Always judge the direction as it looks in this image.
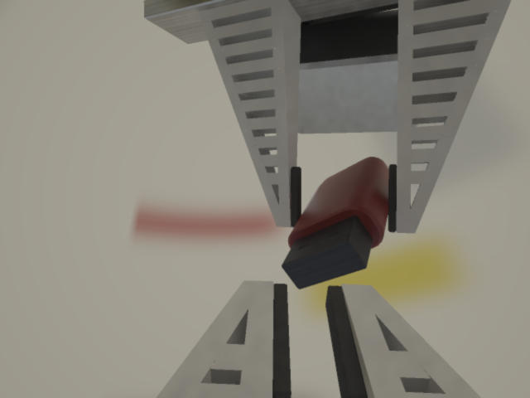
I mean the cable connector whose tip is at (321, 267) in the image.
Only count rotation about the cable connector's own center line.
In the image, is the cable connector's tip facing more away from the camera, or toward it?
Toward
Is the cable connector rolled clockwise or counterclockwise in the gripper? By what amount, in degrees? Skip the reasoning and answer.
Counterclockwise, 28°
